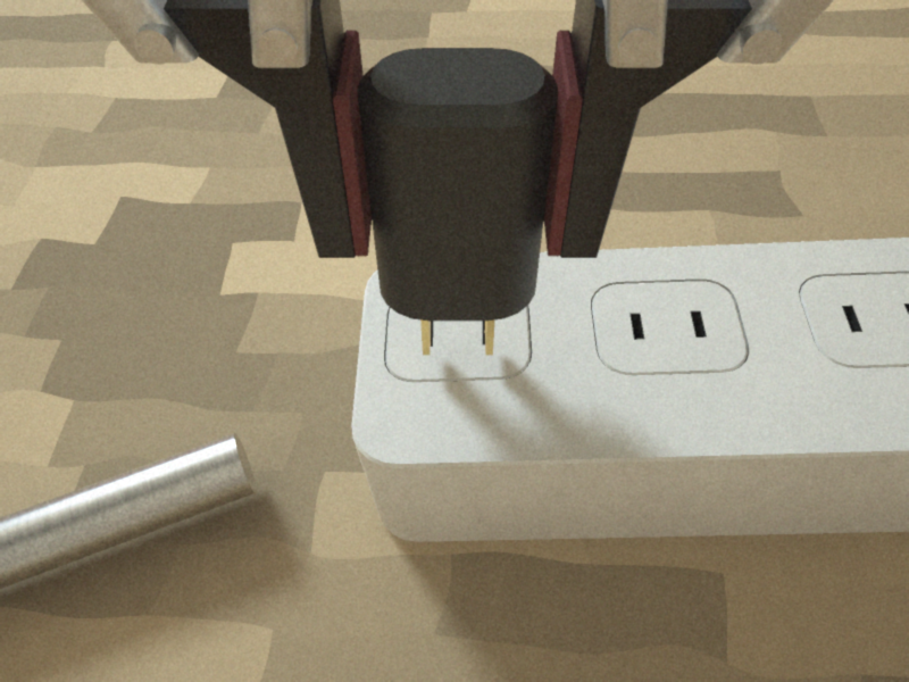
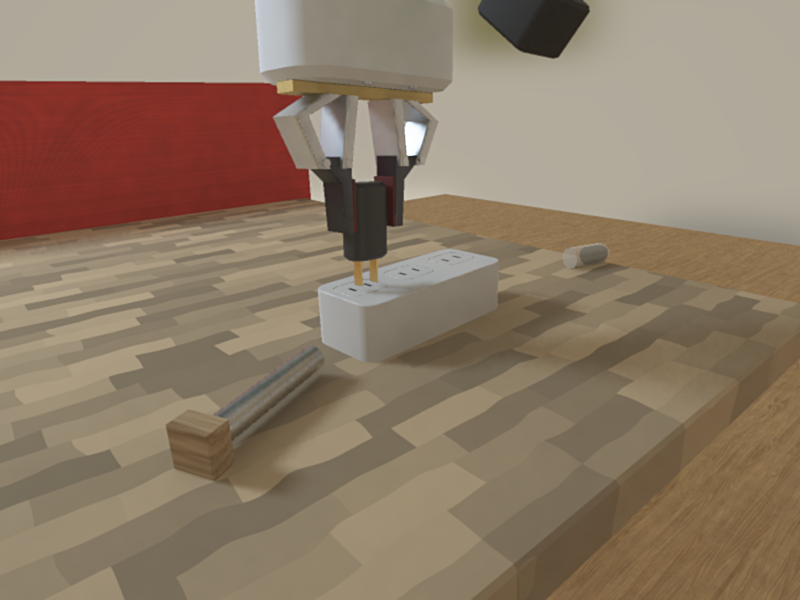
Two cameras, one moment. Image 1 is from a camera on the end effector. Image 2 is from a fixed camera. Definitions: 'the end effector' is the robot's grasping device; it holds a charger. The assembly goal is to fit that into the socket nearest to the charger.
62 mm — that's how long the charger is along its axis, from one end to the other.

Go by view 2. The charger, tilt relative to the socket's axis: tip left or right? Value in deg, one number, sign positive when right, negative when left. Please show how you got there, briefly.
Tip at (366, 283)
50 mm back along its center line: (364, 202)
If it were straight, that would be at (362, 203)
The difference has a component of 1.9 px right
At about 1.69 px/mm, that's 1.9 / 1.69 = 1.1 mm
Its rear end leans asin(1.1 / 50) = 1° that way, so its tip points left
=> -1

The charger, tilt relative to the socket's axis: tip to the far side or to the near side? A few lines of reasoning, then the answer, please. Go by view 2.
If it were straight, the charger would be seen about 72° from end-on
It's seen about 76° from end-on
Its rear end leans 76 - 72 = 4° to the far side, so its tip points to the near side
=> Near side

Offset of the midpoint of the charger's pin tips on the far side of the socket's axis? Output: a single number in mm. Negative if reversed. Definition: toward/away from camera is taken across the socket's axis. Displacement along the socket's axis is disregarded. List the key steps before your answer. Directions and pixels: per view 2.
View 2: tip at (366, 283), socket at (360, 287)
View 1: tip at (457, 344), socket at (457, 332)
Let g be the gap along the axis, d the offset away from view 2's camera, and s the offset to the right in view 2
s ≈ 4.0 mm
In view 2 it looks 2.1 mm out along the axis: 0.95 g + 0.32 d = 2.1
In view 1 it looks -0.2 mm across the axis (right is positive): 0.71 d + 0.71 s = -0.2
Solving: g = 3.7 mm, d = -4.3 mm
=> -4.3

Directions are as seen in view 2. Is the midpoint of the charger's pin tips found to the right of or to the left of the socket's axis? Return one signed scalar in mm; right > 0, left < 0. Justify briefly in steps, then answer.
Tip at (366, 283), socket at (360, 287)
Gap along the axis ≈ 3.6 mm
Pushed straight in, it lands at (366, 289)
Its miss has a component of 6.4 px right
Scale that way ≈ 1.6 px/mm
Offset = 6.4 / 1.6 = 4.0 mm
=> 4.0

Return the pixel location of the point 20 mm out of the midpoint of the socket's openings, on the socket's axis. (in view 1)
(451, 269)

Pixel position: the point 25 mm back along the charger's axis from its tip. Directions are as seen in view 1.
(457, 257)

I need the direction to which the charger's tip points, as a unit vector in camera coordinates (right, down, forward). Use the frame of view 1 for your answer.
[0.00, 0.63, 0.78]

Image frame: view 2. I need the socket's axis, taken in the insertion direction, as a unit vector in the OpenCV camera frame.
[0.02, 0.94, 0.34]

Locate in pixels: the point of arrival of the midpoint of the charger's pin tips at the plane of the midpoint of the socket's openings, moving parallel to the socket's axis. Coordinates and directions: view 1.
(458, 354)
